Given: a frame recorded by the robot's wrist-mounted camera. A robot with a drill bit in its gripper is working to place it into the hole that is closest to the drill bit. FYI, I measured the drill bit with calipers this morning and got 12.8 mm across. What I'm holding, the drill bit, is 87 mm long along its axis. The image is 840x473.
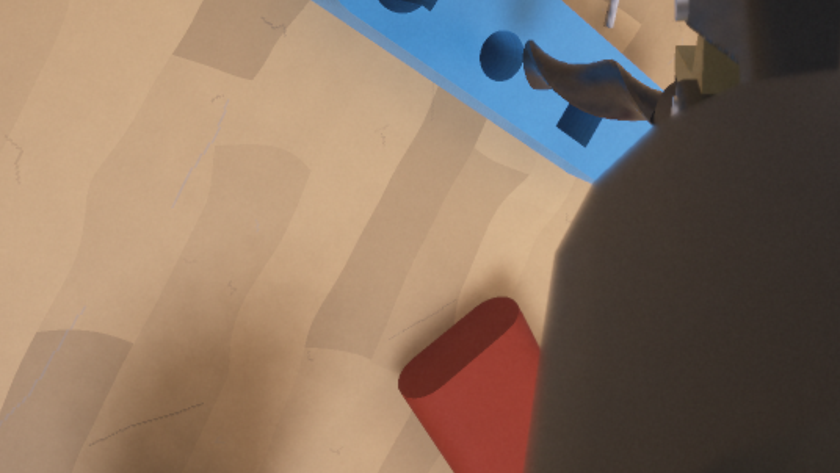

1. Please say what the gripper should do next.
It's lined up and straight, so guide it straight in.

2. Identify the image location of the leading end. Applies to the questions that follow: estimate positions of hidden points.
[533, 65]

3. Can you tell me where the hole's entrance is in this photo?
[502, 55]

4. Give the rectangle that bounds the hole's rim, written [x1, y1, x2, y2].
[479, 30, 523, 81]

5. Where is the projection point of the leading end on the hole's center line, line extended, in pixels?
[533, 65]
